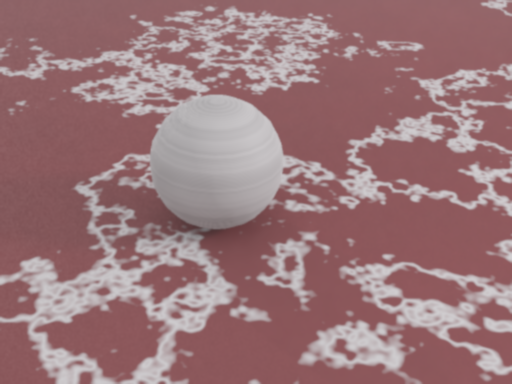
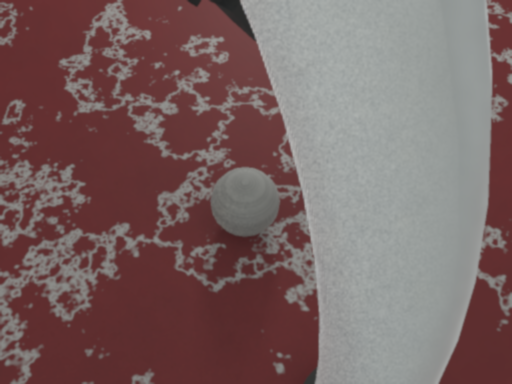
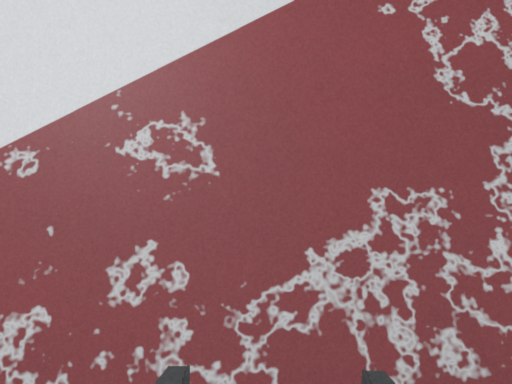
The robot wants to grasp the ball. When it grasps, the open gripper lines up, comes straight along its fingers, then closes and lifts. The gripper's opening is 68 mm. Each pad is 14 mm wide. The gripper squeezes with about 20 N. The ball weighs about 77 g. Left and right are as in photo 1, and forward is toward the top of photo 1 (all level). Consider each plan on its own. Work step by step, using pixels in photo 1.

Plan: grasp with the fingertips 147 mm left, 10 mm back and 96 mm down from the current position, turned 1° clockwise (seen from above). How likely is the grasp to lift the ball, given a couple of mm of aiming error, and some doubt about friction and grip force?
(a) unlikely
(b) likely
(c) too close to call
Open fingertips: (145, 179) and (244, 130)
Their height above the table: 32 mm
Way in: clear.
The fingers overlap it by 25 mm from their tips.
Width at the pads: 60 mm
Once gripped, the pads press on it about 15° from head-on.
Weight: about 77 g
Center of mass: (216, 162)
The pads can hold that.
Answer: b

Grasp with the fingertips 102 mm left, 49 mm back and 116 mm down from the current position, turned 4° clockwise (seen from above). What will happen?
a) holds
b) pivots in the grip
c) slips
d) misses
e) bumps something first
Open fingertips: (241, 268) and (340, 207)
Their height above the table: 12 mm
Way in: clear.
The fingers overlap it by 60 mm from their tips.
They meet a corner or a slope.
That's too steep for friction to hold.
Answer: c
